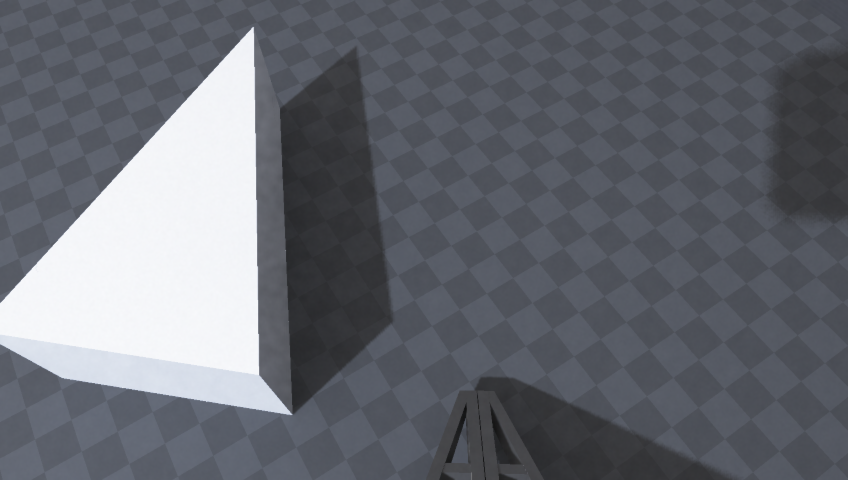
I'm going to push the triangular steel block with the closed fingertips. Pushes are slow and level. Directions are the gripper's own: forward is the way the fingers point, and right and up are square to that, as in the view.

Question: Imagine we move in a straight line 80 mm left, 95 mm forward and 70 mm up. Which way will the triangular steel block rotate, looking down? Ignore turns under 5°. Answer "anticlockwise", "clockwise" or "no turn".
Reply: anticlockwise
